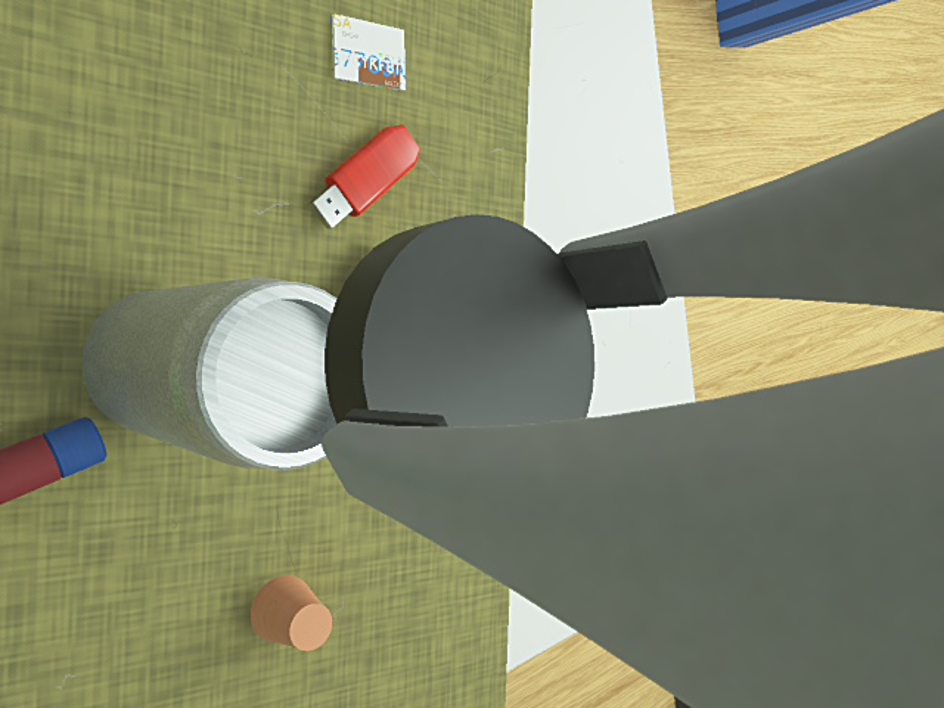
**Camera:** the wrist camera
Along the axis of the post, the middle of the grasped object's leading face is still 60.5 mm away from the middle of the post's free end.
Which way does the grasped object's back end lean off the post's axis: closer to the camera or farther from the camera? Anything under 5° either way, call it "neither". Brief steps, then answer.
If it were straight, the grasped object would be seen about 36° from end-on
It's seen about 35° from end-on
Its back end leans 36 - 35 = 1° closer to the camera, so its leading end points farther from the camera
So: neither

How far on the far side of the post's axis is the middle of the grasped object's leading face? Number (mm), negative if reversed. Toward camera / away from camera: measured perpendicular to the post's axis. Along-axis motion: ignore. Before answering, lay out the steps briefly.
Leading end at (447, 361), post at (291, 376)
Gap along the axis ≈ 60.5 mm
Pushed straight on, it lands at (299, 353)
Its miss has a component of 5.8 px farther from the camera
Scale that way ≈ 3.86 px/mm
Offset = 5.8 / 3.86 = 1.5 mm
So: +1.5

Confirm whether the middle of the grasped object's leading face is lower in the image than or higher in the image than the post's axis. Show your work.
Leading end at (447, 361), post at (291, 376)
Gap along the axis ≈ 60.5 mm
Pushed straight on, it lands at (299, 353)
Its miss has a component of 22.6 px up in the image
Scale that way ≈ 4.18 px/mm
Offset = 22.6 / 4.18 = 5.4 mm
So: Higher

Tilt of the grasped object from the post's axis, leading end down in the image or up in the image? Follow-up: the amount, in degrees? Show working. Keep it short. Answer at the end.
Leading end at (447, 361)
10 mm back along its center line: (480, 361)
If it were straight, that would be at (481, 363)
The difference has a component of 2.3 px up in the image
At about 5.84 px/mm, that's 2.3 / 5.84 = 0.4 mm
Its back end leans asin(0.4 / 10) = 2° that way, so its leading end points down in the image
So: Down, 2°

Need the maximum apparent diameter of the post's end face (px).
182 px

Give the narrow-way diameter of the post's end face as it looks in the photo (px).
167 px

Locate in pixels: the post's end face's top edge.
(299, 285)

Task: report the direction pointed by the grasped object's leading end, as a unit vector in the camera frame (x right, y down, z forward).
[-0.60, 0.02, 0.80]

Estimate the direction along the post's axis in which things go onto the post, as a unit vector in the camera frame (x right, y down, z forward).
[-0.61, -0.02, 0.79]
